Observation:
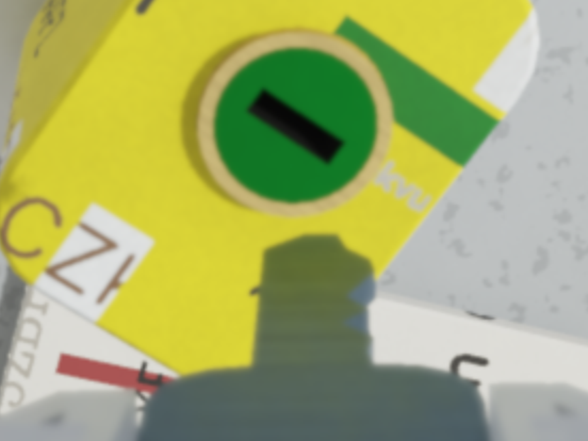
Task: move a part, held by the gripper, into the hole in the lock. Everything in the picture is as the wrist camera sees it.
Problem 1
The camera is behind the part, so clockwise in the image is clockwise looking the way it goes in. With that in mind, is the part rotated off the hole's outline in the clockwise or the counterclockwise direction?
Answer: It's rotated off in the counterclockwise direction.

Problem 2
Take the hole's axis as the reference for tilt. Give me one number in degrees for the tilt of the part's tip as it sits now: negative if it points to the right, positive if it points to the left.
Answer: -5°

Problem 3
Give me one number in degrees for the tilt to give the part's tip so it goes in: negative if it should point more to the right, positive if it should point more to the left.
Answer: +5°

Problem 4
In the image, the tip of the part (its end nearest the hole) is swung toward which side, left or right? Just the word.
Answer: right

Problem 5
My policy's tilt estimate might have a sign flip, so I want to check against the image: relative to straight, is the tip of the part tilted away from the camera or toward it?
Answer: The tip is tilted away from the camera.

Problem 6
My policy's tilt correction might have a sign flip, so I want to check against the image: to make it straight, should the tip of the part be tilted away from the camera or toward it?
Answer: The tip should be tilted toward the camera.

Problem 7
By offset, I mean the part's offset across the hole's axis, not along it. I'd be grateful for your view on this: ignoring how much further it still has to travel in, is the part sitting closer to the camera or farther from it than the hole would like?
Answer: farther

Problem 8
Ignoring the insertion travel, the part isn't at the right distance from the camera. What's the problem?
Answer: It's too far from the camera.
